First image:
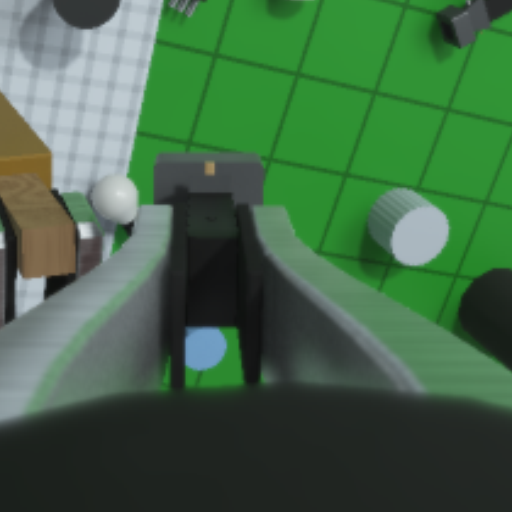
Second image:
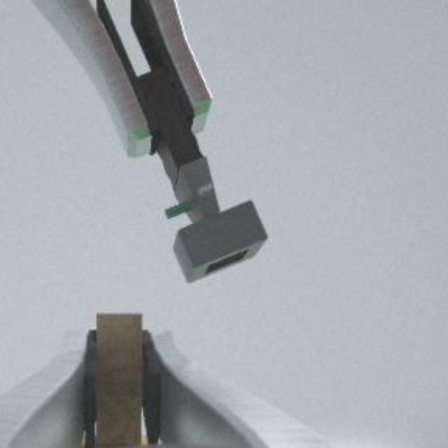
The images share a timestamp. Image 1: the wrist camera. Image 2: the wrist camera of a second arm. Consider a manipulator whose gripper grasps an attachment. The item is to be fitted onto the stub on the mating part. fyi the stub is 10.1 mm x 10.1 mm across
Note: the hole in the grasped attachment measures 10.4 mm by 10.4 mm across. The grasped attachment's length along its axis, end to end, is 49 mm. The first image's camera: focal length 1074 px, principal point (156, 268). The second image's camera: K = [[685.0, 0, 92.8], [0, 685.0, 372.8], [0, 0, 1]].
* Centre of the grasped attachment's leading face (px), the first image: (207, 203)
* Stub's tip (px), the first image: (49, 251)
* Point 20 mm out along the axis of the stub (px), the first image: (79, 297)
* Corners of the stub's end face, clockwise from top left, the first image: (21, 230), (74, 223), (75, 272), (23, 279)
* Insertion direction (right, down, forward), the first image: [-0.35, -0.40, 0.85]
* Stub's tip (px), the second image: (118, 314)
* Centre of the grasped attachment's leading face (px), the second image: (226, 262)
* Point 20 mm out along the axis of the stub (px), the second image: (118, 225)
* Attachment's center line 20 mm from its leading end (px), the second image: (194, 188)
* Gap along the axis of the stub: 12.7 mm
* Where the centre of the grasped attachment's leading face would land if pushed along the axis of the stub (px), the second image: (225, 314)
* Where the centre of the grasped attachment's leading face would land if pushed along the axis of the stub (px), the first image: (181, 179)

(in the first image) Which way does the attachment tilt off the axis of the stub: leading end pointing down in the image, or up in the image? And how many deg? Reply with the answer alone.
9 deg down

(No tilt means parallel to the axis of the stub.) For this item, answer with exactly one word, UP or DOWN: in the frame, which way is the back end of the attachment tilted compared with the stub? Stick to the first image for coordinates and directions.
UP

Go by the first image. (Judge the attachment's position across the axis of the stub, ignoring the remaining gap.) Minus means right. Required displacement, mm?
26.7 mm

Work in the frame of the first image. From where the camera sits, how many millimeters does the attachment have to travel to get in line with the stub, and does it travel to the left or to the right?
26.7 mm, to the left

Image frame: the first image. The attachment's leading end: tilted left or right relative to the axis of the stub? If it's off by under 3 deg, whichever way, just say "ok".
Right

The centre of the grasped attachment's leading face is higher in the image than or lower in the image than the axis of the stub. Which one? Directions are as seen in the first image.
Higher

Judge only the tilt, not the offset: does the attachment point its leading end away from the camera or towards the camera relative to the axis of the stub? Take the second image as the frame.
Towards

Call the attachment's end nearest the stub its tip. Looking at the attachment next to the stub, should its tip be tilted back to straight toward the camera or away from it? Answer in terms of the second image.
Its tip should be tilted back away from the camera.
